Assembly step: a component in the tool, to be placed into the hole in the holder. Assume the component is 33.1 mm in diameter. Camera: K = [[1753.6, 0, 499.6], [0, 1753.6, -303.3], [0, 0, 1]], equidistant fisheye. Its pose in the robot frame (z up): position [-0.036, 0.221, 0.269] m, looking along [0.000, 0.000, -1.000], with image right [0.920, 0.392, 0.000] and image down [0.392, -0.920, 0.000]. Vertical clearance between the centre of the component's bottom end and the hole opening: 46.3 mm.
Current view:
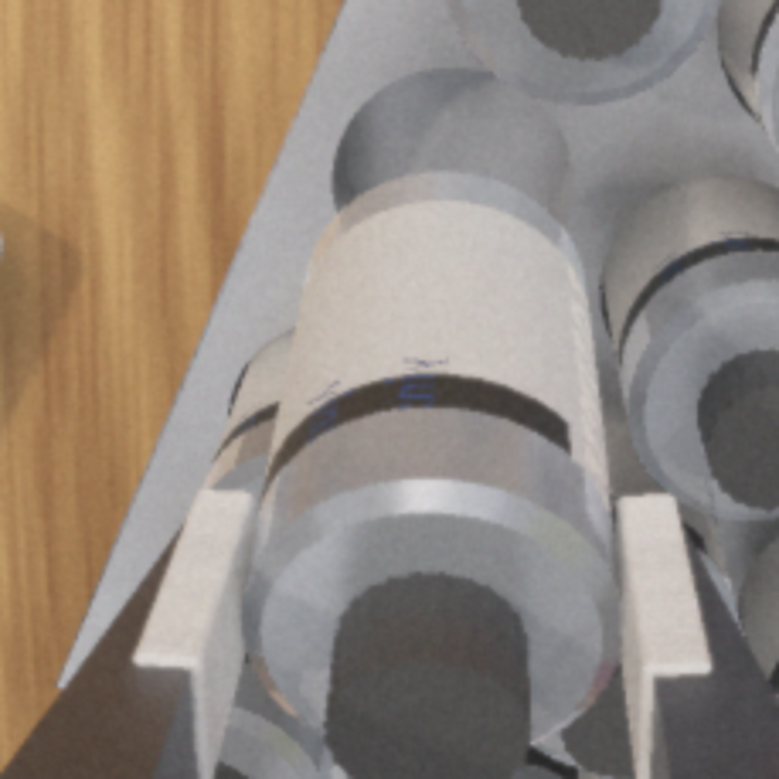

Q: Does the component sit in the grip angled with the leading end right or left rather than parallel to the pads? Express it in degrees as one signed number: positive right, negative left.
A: 0

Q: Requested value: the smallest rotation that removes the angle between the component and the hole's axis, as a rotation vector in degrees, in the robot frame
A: [-8, -4, 0]

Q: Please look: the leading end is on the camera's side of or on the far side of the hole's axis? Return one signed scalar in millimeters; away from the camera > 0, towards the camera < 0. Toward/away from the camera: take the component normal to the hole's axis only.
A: 0

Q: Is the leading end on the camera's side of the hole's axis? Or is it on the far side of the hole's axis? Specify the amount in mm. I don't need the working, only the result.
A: 0 mm

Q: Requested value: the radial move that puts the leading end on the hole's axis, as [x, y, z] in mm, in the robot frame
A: [-0.3, -0.1, 0.0]

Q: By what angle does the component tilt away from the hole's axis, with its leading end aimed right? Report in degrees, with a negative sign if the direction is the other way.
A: -1

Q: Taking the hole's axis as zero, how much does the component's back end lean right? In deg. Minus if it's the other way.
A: 1

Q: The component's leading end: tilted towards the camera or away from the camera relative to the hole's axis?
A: towards

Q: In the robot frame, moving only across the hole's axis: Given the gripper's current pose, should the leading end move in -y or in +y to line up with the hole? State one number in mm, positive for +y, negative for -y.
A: 0

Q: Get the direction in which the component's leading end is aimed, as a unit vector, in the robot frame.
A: [-0.07, 0.14, -0.99]
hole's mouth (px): (453, 184)
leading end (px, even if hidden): (445, 289)
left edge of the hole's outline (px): (332, 172)
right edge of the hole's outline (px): (574, 195)
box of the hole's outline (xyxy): [331, 67, 574, 298]
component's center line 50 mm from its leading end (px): (435, 532)
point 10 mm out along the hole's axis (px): (451, 204)
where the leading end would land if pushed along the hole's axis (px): (455, 184)
